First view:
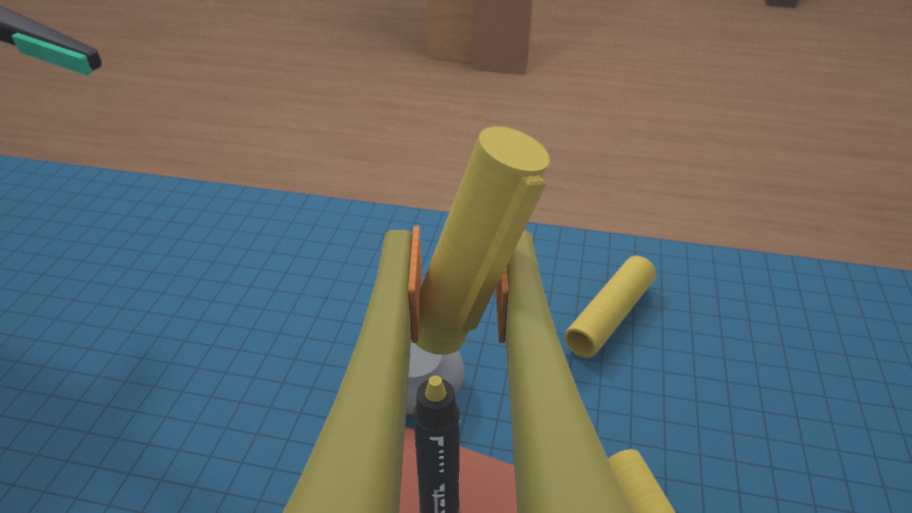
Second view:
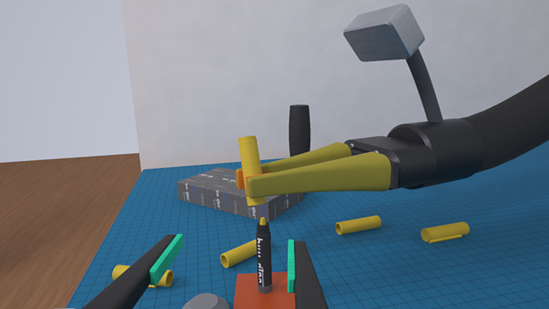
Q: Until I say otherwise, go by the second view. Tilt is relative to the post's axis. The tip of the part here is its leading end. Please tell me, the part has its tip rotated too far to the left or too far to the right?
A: Too far to the right.
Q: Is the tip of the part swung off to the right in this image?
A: Yes.
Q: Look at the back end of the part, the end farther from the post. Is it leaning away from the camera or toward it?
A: Away
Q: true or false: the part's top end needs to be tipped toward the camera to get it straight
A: true
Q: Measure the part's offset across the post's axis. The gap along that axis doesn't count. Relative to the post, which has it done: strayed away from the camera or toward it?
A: toward
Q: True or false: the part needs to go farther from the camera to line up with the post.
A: True
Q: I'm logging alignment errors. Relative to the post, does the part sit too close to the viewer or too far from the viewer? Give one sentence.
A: It sits too close to the viewer.
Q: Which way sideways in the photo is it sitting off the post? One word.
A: left
